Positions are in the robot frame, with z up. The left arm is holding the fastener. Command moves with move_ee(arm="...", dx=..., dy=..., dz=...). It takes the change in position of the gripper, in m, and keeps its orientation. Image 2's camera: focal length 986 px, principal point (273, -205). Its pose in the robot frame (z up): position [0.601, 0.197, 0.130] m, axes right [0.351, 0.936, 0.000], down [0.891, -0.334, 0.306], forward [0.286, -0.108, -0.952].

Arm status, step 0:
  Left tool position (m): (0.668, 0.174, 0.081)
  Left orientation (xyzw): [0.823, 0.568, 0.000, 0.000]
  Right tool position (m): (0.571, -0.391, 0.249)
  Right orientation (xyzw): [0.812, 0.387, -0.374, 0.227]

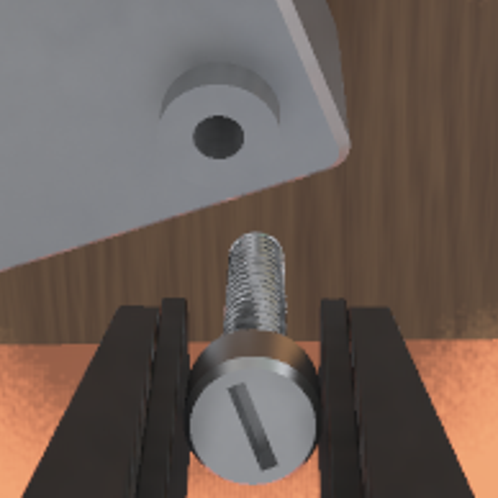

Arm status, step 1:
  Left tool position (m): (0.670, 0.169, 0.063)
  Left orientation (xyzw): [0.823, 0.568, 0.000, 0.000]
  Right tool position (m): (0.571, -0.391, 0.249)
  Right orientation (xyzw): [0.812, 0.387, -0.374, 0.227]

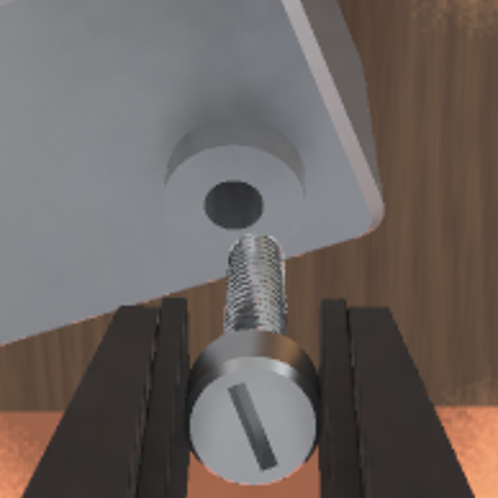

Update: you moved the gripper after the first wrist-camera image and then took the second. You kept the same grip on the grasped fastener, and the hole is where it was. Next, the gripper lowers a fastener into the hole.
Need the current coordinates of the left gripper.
(0.670, 0.169, 0.063)
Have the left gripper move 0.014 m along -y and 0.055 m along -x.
move_ee(arm="left", dx=-0.055, dy=-0.014, dz=0.000)
